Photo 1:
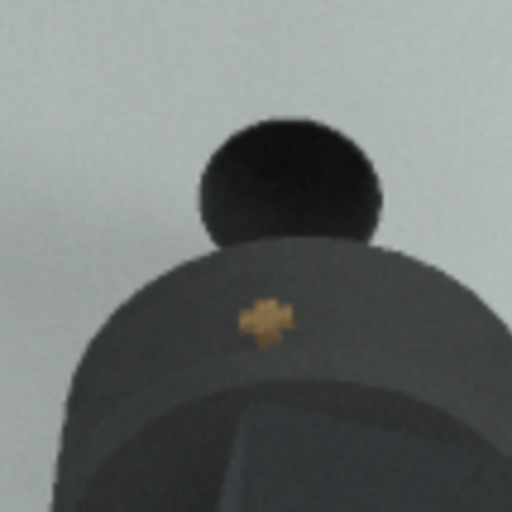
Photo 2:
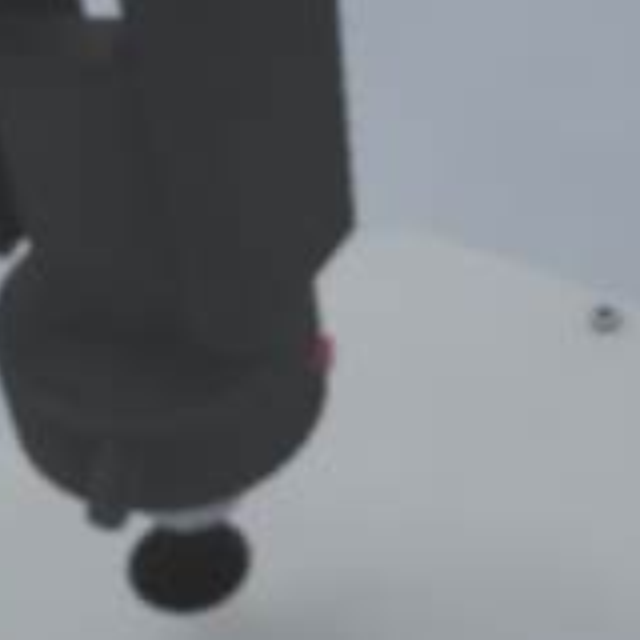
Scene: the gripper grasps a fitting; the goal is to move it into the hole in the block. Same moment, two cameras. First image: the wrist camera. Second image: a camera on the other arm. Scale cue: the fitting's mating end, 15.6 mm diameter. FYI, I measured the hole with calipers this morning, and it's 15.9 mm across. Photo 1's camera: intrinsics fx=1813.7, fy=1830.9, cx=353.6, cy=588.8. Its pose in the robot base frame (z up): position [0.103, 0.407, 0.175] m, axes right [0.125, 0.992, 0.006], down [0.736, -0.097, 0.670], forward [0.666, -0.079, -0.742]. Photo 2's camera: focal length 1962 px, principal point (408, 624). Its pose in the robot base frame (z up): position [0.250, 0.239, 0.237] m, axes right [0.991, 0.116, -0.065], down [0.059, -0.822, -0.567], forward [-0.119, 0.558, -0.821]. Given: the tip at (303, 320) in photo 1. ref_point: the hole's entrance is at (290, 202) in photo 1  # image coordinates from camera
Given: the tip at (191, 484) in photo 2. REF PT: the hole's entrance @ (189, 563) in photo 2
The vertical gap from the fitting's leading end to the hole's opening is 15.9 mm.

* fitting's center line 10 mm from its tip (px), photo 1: (304, 389)
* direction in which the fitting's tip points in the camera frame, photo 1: [-0.03, -0.67, 0.74]
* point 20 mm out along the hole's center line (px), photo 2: (164, 470)
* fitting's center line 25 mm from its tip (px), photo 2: (160, 349)
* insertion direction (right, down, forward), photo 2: [0.06, 0.57, 0.82]
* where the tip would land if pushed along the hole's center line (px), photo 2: (209, 557)
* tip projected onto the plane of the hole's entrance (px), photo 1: (306, 225)

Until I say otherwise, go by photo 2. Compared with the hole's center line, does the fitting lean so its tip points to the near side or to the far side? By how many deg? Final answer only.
0.9 degrees to the near side

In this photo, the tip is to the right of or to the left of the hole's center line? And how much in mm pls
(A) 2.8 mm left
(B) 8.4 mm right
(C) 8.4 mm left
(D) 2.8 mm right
D

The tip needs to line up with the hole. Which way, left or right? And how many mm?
2.8 mm left

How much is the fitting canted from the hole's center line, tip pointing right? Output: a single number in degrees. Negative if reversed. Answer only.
-0.9

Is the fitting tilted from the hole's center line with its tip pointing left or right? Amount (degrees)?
0.9 degrees left

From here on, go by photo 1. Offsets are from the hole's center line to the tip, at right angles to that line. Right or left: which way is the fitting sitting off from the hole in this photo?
right
